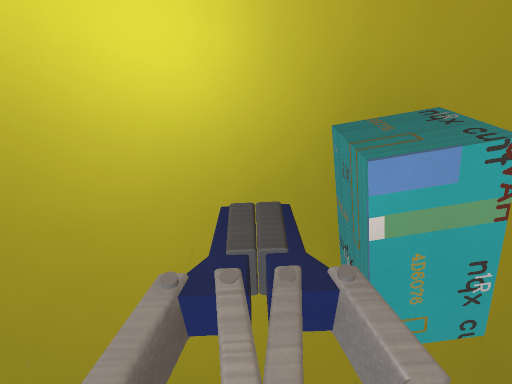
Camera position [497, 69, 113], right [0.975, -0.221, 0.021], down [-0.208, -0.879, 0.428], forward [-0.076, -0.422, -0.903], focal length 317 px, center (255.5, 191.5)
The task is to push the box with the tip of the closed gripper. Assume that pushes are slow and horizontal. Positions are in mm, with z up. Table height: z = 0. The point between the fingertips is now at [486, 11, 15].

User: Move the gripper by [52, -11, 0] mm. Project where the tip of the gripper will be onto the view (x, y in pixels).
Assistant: [402, 221]

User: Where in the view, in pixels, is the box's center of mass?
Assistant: [405, 227]

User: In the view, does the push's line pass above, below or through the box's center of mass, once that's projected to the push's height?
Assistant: Through it

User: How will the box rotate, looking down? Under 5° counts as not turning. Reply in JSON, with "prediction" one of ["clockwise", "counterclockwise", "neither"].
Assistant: {"prediction": "neither"}

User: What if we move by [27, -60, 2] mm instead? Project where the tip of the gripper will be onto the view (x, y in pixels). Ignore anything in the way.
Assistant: [348, 330]

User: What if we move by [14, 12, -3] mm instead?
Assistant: [288, 183]

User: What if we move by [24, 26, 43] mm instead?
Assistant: [350, 206]
